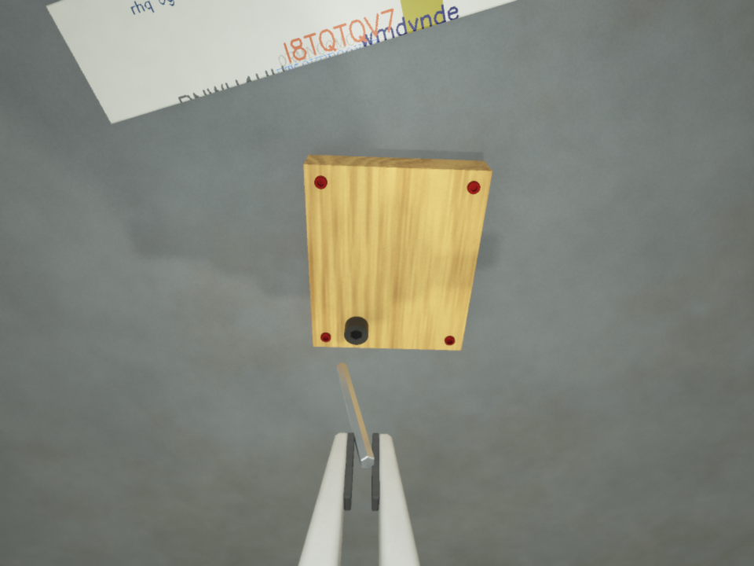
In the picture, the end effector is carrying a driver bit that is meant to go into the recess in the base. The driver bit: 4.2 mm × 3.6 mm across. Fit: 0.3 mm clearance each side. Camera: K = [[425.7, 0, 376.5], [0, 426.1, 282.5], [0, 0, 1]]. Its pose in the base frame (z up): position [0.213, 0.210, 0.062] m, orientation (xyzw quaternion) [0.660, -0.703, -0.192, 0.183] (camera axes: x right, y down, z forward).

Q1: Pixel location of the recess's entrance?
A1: [356, 335]
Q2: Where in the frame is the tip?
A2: [341, 366]
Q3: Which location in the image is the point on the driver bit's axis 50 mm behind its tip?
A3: [364, 450]
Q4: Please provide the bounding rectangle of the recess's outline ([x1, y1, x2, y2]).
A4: [350, 330, 361, 339]
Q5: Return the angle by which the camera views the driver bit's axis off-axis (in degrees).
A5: 28°
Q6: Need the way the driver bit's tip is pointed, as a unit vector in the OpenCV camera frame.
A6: [-0.20, -0.27, 0.94]
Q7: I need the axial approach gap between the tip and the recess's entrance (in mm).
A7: 8 mm
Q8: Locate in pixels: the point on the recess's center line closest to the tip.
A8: [355, 348]
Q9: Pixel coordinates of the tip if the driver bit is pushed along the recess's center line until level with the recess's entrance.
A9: [342, 353]
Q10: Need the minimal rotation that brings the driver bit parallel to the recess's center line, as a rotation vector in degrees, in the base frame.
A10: [-12, -14, 0]
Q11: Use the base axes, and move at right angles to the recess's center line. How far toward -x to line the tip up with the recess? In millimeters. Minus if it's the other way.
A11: -9
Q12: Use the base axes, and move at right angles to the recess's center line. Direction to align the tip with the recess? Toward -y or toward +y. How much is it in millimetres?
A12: -y, 6 mm
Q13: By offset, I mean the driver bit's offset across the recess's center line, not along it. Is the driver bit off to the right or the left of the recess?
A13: It's off to the left.
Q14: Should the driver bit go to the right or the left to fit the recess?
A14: It should go to the right.
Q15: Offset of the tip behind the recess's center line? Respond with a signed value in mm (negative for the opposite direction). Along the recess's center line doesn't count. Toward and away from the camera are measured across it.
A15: 10
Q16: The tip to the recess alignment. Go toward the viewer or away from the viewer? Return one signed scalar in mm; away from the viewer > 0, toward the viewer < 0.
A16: -10
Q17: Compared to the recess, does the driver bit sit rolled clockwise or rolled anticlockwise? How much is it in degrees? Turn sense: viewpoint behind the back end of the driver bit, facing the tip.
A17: Unclear from this view: probably between 14° clockwise and 13° anticlockwise. I'd look again from closer, or from another side.
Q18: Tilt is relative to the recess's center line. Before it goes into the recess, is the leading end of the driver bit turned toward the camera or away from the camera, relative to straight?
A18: away
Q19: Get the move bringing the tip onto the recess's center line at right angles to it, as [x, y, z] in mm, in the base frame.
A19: [8.7, -6.1, 0.0]
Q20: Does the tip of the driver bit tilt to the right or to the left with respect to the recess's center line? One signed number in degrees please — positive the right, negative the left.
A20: -10
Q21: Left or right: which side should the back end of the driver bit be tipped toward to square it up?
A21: Left
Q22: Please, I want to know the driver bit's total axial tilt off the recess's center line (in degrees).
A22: 19°
